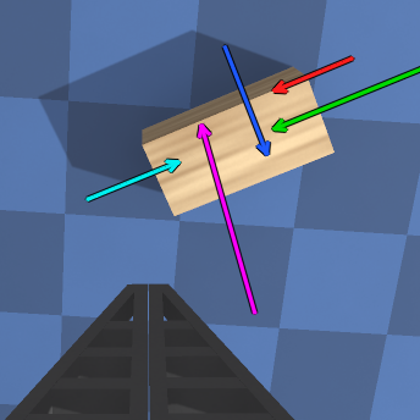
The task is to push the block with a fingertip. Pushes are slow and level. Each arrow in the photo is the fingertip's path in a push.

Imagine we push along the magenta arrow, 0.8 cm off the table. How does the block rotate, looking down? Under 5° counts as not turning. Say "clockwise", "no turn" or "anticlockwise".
clockwise
